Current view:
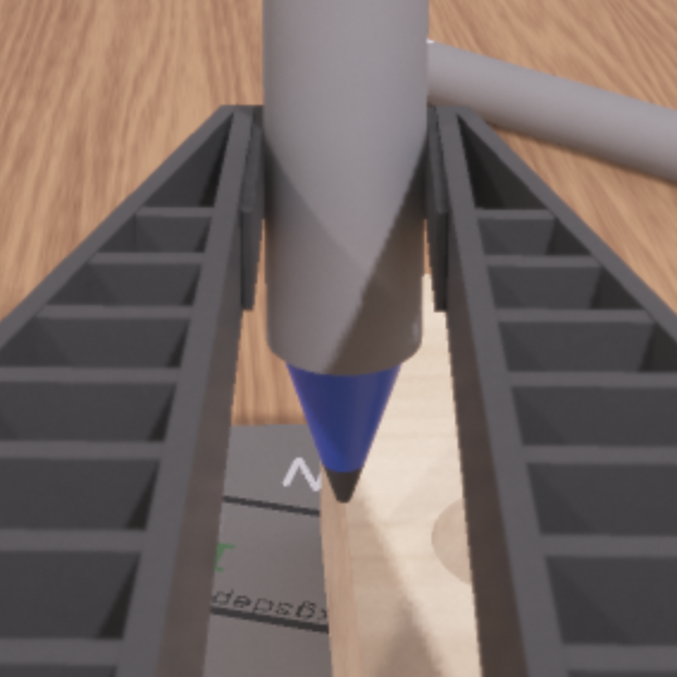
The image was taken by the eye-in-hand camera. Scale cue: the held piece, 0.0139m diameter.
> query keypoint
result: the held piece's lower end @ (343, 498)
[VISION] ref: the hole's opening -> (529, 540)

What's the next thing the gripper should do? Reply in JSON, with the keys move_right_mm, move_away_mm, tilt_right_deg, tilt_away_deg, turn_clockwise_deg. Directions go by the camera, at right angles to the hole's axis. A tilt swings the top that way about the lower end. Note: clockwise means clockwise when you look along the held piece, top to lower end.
{"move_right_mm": 17.3, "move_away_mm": 3.3, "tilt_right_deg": 0, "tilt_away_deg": 0, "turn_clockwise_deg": 0}

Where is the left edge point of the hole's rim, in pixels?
(431, 536)

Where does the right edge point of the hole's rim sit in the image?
(628, 545)

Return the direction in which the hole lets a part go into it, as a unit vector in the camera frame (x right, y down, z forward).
[0.00, 0.95, 0.32]

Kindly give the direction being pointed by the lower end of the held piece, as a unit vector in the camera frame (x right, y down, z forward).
[0.00, 0.95, 0.31]

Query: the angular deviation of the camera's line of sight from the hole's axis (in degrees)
56°

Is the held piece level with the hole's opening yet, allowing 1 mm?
No

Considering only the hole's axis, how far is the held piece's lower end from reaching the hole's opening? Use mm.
5.8 mm

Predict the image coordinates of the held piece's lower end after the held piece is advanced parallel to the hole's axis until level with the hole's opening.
(343, 552)

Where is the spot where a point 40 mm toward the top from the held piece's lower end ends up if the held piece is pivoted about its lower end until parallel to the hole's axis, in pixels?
(345, 89)
